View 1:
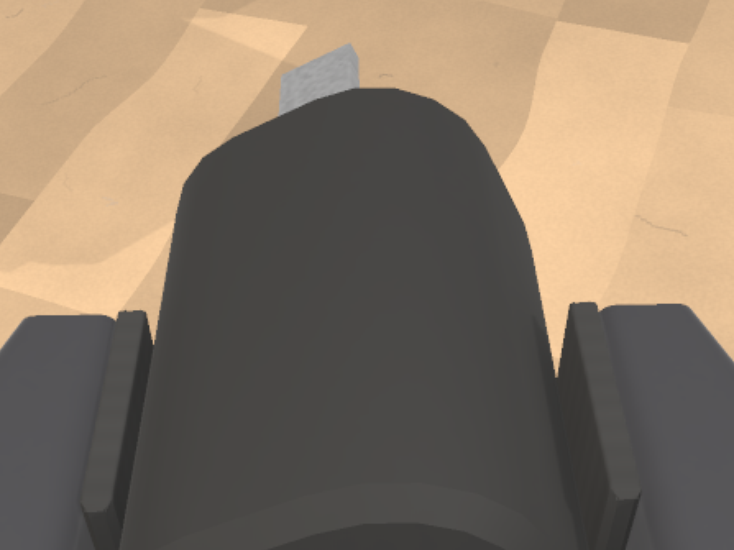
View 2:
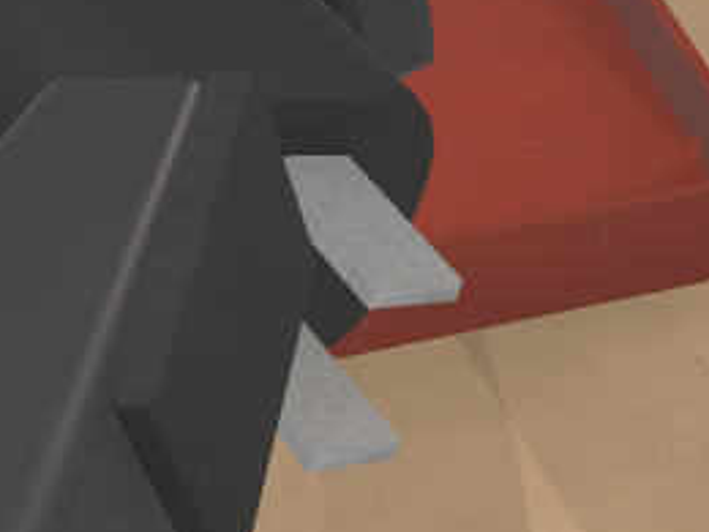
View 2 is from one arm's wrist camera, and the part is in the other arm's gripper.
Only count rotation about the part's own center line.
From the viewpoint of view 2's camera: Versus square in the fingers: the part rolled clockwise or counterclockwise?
clockwise
